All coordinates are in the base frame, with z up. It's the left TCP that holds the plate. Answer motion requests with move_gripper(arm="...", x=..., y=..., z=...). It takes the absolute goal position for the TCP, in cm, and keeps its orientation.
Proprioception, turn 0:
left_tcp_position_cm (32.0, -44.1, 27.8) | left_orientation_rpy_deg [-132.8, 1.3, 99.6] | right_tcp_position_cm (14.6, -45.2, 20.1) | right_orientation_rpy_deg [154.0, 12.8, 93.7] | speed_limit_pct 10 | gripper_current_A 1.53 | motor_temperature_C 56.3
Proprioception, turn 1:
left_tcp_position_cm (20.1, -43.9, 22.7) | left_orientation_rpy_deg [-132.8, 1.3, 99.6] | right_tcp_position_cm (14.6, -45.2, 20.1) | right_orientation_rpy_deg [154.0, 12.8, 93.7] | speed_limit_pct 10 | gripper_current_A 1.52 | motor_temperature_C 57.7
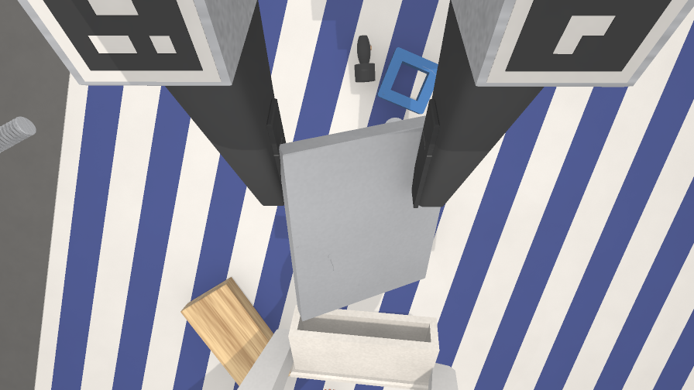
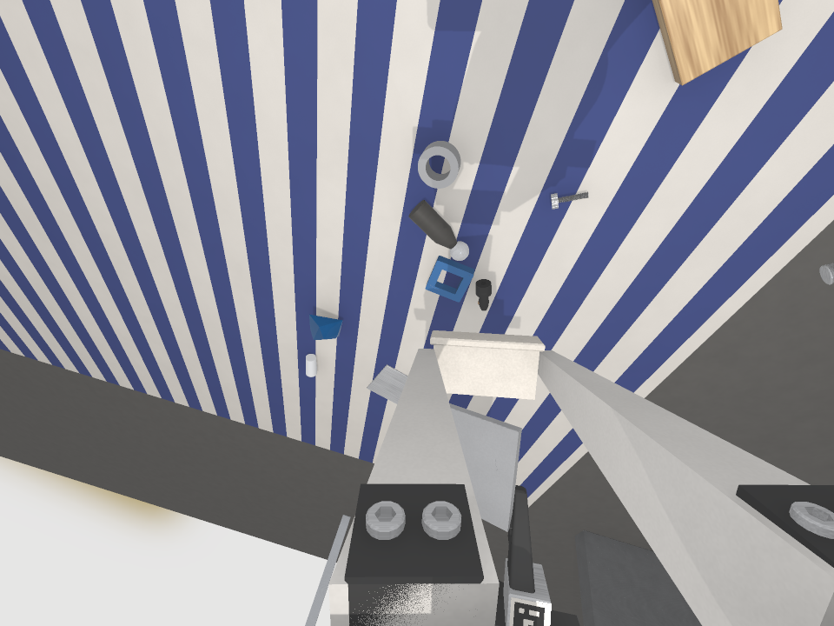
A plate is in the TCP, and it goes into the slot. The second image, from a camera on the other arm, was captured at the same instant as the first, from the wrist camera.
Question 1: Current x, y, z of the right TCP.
(14.6, -45.2, 20.1)

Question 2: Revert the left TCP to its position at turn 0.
move_gripper(arm="left", x=32.0, y=-44.1, z=27.8)
